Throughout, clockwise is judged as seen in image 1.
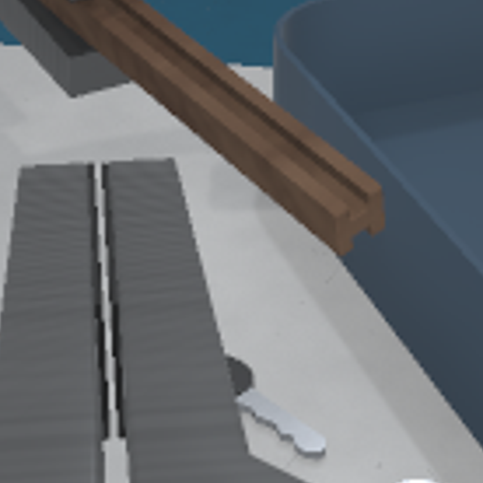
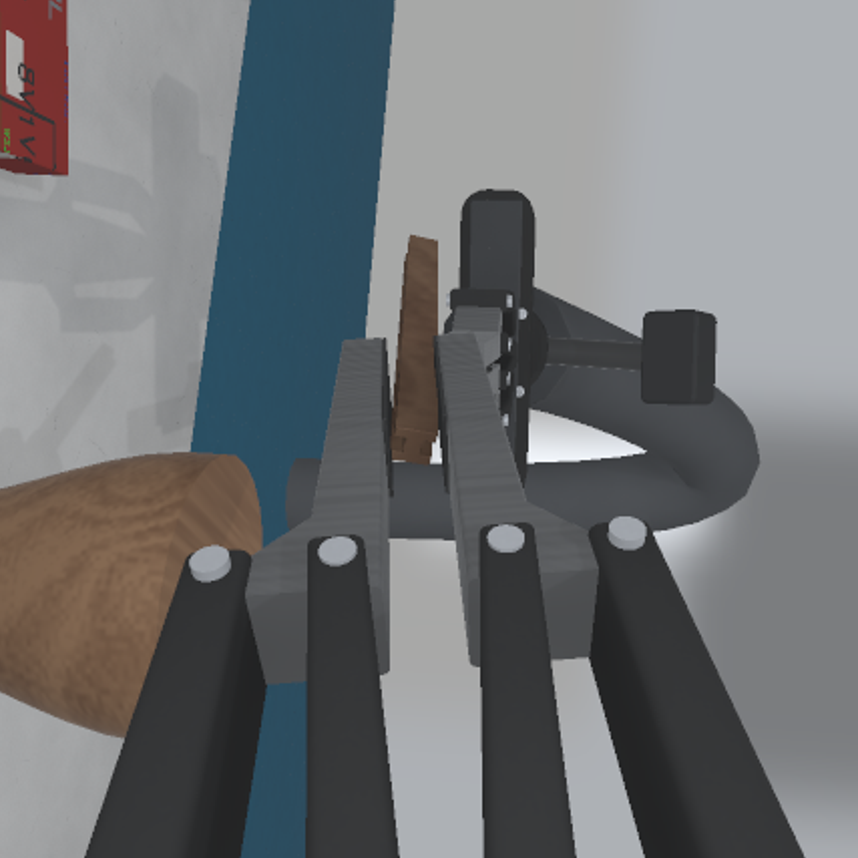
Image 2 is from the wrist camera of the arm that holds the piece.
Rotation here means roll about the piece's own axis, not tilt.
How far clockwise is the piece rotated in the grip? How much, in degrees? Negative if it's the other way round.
-14
